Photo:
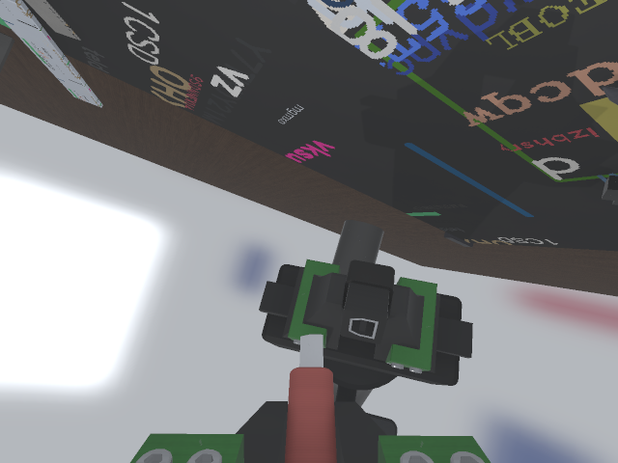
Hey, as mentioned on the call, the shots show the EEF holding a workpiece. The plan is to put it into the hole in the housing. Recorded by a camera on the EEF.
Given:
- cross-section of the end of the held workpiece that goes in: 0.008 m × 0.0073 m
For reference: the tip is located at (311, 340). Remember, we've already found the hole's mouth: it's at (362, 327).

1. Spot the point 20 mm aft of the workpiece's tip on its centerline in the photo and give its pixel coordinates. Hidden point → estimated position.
(311, 403)

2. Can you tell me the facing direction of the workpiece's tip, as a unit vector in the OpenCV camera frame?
[0.01, -0.65, 0.76]

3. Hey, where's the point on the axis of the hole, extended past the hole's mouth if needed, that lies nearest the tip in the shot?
(358, 353)

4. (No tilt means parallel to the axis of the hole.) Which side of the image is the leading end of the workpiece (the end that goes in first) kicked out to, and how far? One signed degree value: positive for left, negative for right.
14°

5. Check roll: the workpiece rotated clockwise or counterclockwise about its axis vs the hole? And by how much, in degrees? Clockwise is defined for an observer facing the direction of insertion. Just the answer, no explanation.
1° counterclockwise

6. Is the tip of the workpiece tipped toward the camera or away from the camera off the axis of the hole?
toward

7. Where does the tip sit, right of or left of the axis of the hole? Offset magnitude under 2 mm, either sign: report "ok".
left

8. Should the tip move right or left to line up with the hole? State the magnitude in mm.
16.1 mm right

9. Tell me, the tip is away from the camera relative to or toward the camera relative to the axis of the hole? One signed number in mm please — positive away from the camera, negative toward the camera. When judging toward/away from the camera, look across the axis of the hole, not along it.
-0.3
